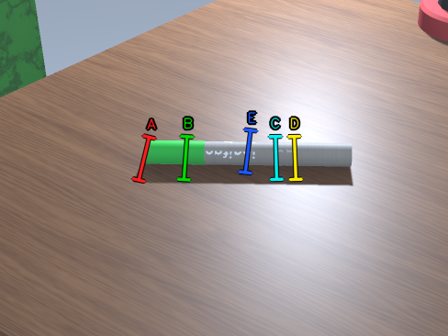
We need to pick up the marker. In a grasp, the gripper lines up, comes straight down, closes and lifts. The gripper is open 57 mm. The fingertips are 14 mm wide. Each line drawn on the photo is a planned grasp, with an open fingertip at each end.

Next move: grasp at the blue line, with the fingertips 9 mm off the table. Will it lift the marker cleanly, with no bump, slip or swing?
Yes.
